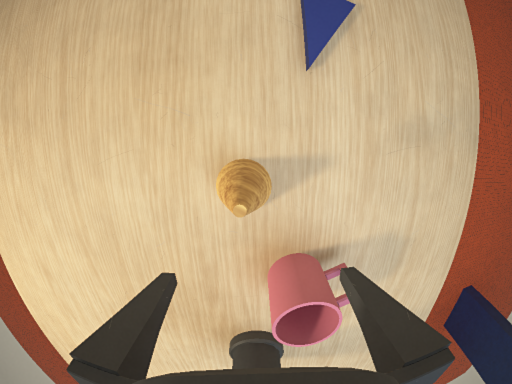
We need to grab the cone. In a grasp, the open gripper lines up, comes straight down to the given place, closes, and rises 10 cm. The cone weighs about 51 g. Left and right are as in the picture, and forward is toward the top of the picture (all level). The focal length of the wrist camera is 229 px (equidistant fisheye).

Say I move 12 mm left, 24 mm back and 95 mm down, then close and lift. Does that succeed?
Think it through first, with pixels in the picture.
Open fingertips: (198, 235) and (289, 233)
Their height above the table: 53 mm
Way in: clear.
Between the pads: nothing. They close 15 mm to the side of it.
Answer: No

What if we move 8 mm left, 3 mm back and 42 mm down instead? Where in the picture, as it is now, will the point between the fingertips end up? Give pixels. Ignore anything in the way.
(245, 243)

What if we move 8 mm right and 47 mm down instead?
(268, 235)

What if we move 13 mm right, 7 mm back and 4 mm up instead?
(283, 294)

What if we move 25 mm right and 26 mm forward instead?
(314, 230)

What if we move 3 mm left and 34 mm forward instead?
(251, 216)

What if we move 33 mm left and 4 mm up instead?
(191, 282)

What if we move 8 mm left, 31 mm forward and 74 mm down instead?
(245, 181)

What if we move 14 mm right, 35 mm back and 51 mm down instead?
(274, 273)
